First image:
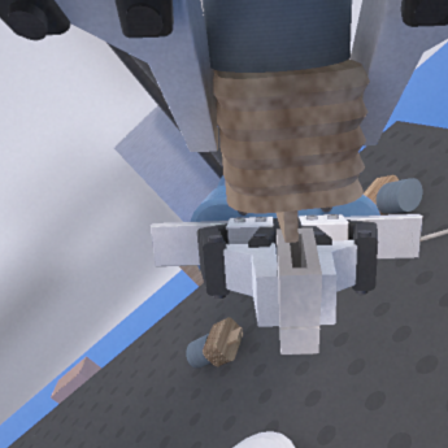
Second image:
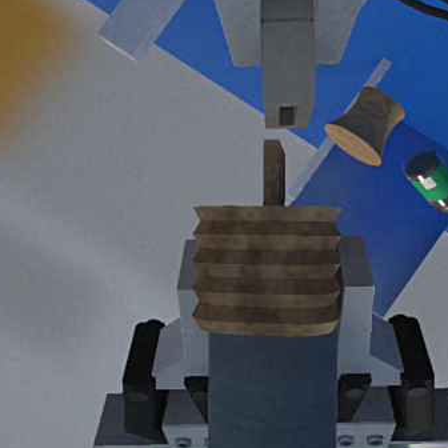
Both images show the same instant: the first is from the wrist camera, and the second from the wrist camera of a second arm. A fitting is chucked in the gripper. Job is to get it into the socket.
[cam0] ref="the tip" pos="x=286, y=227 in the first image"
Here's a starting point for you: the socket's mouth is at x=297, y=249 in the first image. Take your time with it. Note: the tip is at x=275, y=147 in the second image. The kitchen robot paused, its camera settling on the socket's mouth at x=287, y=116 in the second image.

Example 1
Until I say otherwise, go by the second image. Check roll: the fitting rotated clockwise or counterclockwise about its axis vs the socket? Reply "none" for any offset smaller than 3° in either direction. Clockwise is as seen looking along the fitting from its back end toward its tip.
counterclockwise
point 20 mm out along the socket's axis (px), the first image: x=298, y=167
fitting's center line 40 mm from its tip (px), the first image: x=277, y=25
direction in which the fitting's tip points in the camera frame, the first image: [0.07, 0.82, 0.57]
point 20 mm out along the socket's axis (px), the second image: x=289, y=213
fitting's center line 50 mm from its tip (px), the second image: x=272, y=387
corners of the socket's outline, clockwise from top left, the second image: x=279, y=106, x=297, y=106, x=293, y=125, x=278, y=125
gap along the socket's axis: 6.1 mm
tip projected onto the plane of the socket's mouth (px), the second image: x=274, y=117
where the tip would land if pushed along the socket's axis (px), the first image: x=286, y=250

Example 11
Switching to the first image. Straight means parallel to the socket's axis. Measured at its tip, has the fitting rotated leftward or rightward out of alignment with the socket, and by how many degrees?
Rightward, 2°

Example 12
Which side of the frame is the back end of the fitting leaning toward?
Left
